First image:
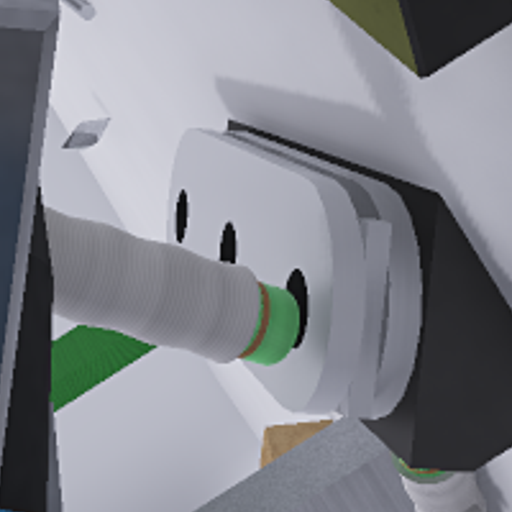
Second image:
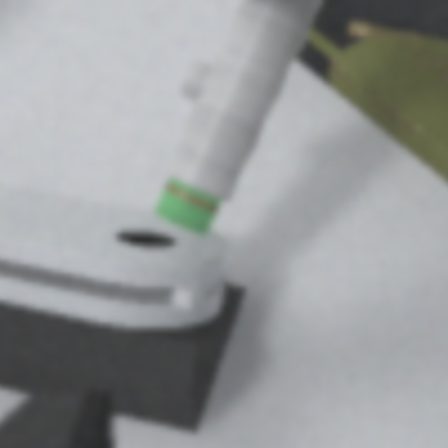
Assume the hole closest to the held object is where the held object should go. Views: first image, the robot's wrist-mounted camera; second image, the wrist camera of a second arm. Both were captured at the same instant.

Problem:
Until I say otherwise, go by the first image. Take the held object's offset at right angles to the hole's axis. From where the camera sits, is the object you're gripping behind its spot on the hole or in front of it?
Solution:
In front
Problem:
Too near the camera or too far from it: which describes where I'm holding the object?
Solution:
Too near the camera.
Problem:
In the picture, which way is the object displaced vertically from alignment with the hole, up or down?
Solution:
Down
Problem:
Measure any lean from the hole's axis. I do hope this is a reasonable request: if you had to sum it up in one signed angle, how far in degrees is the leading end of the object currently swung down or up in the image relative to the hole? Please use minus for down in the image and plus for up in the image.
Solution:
-10°
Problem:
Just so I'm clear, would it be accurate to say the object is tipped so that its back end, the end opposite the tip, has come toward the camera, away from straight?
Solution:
Yes
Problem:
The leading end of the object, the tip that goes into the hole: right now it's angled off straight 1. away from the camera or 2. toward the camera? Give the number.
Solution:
1
